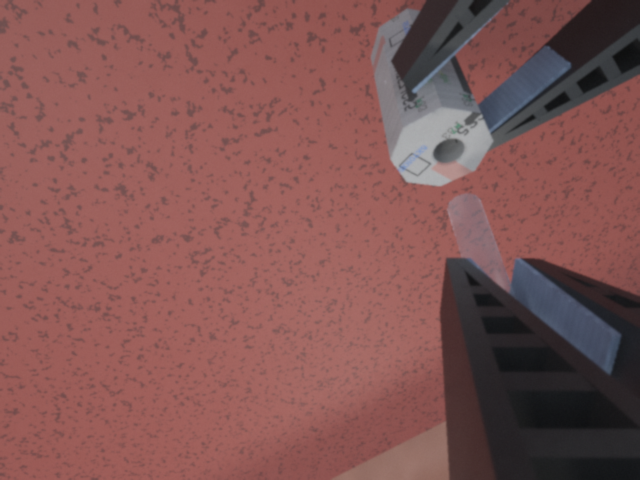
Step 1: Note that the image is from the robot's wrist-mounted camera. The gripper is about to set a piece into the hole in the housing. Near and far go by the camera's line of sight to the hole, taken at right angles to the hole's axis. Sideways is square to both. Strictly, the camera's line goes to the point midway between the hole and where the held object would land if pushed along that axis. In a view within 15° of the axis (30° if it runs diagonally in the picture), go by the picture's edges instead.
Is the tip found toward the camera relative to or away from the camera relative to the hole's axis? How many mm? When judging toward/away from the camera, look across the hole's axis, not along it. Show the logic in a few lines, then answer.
Tip at [463, 203], hole at [449, 152]
Gap along the axis ≈ 19.6 mm
Pushed straight in, it lands at [447, 156]
Its miss has a component of 3.5 px away from the camera
Scale that way ≈ 2.45 px/mm
Offset = 3.5 / 2.45 = 1.4 mm
Answer: Away, 1.4 mm
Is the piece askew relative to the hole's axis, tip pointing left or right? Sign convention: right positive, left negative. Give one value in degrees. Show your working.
Tip at [463, 203]
20 mm back along its center line: [483, 265]
If it were straight, that would be at [482, 263]
The difference has a component of 0.2 px right
At about 4.35 px/mm, that's 0.2 / 4.35 = 0.0 mm
Its tail end leans asin(0.0 / 20) = 0° that way
Answer: 0
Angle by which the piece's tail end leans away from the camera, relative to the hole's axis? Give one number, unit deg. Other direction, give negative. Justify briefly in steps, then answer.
Tip at [463, 203]
20 mm back along its center line: [483, 265]
If it were straight, that would be at [482, 263]
The difference has a component of 2.8 px away from the camera
At about 2.19 px/mm, that's 2.8 / 2.19 = 1.3 mm
Its tail end leans asin(1.3 / 20) = 4° that way, so its tip points toward the camera
Answer: +4
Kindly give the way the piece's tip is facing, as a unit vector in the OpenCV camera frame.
[-0.06, -0.82, 0.57]
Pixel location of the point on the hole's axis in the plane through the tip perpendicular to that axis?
[464, 199]
